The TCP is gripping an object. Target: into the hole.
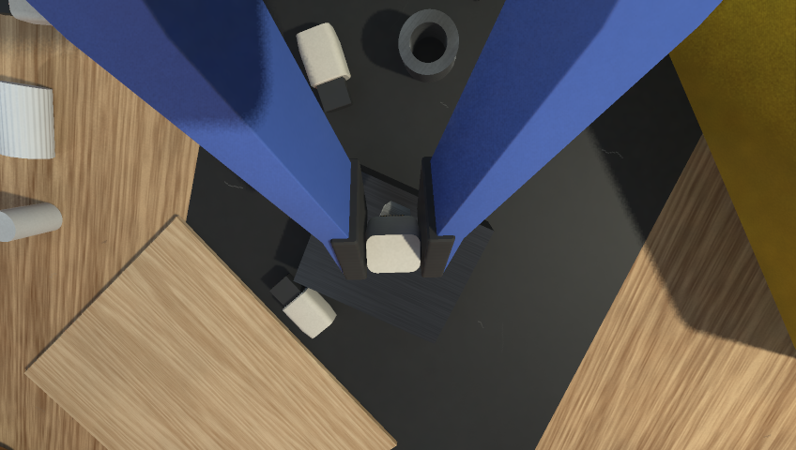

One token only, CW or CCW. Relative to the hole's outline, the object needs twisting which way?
CW
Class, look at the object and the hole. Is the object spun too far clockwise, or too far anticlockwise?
anticlockwise
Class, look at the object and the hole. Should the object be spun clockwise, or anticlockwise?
clockwise
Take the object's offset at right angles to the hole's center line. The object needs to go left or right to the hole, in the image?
Left
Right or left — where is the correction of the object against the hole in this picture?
Left
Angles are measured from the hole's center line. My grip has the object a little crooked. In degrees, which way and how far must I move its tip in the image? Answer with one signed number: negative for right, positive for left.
-7°
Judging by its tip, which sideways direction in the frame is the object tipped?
Left
